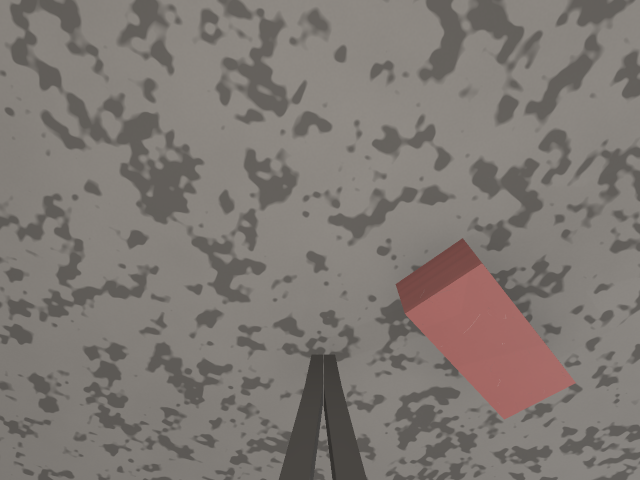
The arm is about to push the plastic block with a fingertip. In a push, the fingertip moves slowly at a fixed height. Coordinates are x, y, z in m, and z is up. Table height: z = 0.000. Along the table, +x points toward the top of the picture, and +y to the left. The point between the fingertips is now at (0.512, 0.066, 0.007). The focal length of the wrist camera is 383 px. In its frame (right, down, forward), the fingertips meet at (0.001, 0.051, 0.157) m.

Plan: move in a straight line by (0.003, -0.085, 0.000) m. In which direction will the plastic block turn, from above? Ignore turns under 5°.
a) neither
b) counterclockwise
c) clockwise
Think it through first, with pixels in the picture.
The push goes from (323, 363) to (534, 359).
In the picture, it goes mostly right.
The center of mass is at (484, 332). Projected to the push's height, it's at (481, 327).
The push's line passes below the center of mass.
Pushing right, below the center of mass, turns it counterclockwise.
Answer: b

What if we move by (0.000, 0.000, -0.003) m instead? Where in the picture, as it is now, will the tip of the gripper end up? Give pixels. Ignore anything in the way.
(323, 358)

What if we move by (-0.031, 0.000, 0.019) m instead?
(322, 457)

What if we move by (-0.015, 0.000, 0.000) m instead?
(323, 391)
